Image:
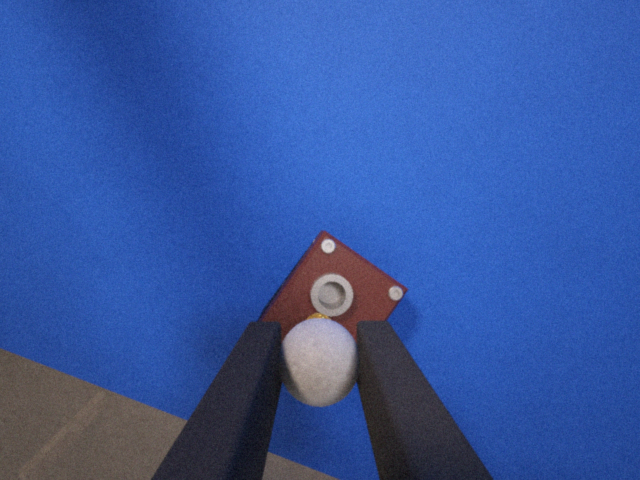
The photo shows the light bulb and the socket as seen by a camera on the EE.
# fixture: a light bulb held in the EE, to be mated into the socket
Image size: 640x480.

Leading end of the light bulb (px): x=318, y=327
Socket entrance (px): x=332, y=295
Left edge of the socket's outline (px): x=317, y=295
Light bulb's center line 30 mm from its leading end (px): x=319, y=365
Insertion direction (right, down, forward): [-0.04, -0.03, 1.00]

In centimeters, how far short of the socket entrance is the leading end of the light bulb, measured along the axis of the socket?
Hard to tell when looking along the axis: about 1.40 to 2.90 cm. A look from the side would help.
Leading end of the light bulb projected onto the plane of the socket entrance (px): x=315, y=312

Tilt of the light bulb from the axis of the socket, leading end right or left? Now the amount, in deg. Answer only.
Right, 3.4°

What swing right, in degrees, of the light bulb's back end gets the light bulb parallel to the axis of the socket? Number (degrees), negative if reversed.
3.4

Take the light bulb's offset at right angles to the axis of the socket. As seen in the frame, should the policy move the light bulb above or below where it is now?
Above

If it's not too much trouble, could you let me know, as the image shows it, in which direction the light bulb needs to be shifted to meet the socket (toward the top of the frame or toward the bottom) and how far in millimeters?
Toward the top of the frame, 8.0 mm

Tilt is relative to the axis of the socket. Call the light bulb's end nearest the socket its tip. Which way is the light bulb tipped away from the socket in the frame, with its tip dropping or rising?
rising

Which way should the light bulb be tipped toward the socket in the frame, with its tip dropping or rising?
dropping
